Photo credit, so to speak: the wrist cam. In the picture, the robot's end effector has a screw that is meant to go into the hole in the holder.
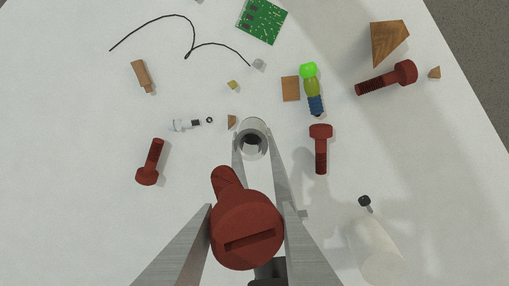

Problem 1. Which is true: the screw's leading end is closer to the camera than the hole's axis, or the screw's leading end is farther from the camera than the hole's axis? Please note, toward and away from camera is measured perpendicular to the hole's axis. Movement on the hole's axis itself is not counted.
farther
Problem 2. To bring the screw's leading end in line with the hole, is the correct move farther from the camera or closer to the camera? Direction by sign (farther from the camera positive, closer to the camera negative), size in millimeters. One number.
-20.7
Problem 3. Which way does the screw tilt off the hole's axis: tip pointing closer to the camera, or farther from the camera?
farther
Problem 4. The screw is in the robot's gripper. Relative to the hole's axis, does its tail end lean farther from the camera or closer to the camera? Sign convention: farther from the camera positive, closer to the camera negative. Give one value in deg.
-8
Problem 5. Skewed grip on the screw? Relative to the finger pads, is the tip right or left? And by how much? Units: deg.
18° left
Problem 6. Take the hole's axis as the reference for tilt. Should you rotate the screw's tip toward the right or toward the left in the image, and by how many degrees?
Toward the right, 17°
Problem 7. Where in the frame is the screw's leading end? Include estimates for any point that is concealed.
(222, 176)
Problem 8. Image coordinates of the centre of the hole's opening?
(250, 145)
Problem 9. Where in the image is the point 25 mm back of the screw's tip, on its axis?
(228, 189)
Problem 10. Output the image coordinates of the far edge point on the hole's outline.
(247, 155)
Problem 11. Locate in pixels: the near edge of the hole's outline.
(253, 134)
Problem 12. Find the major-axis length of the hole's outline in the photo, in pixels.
23
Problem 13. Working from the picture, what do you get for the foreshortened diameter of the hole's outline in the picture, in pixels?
22
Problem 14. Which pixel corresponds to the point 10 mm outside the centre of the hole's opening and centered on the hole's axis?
(250, 148)
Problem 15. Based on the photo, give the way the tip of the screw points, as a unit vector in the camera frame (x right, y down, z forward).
[-0.30, -0.23, 0.92]
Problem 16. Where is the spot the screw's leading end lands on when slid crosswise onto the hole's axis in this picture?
(248, 157)
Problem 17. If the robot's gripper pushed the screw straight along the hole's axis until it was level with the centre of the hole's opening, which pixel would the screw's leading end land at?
(228, 161)
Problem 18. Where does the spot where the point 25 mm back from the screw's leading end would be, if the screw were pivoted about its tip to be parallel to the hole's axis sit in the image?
(217, 191)
